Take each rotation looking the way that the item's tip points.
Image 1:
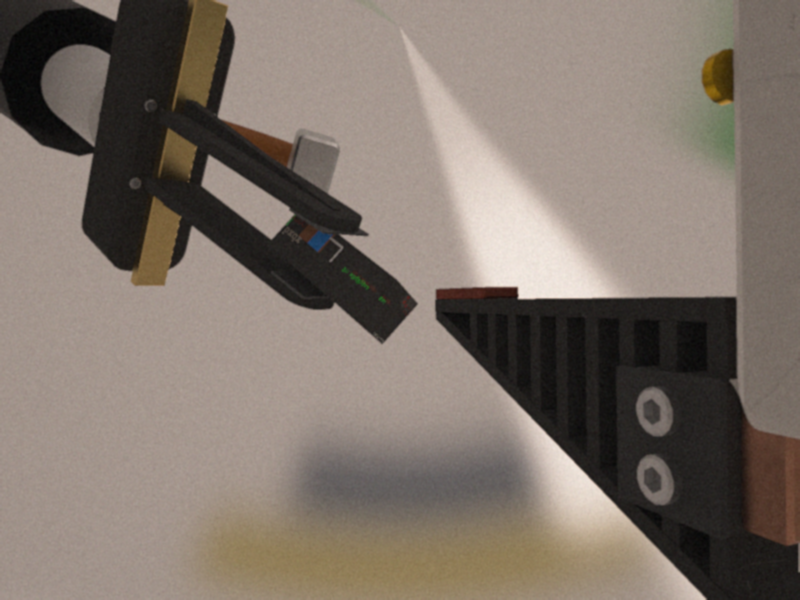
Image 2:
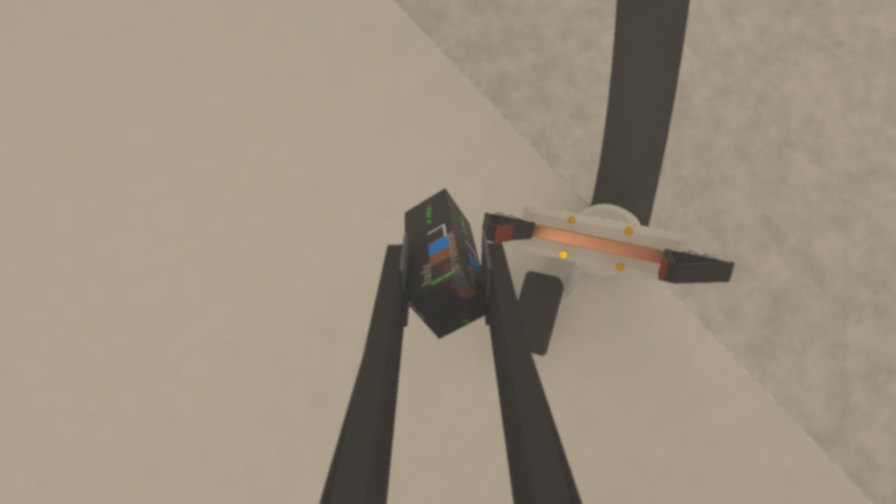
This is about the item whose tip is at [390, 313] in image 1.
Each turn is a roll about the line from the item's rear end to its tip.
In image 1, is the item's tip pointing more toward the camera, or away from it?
toward
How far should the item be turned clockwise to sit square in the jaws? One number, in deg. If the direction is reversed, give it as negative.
31
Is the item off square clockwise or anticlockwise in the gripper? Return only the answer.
anticlockwise
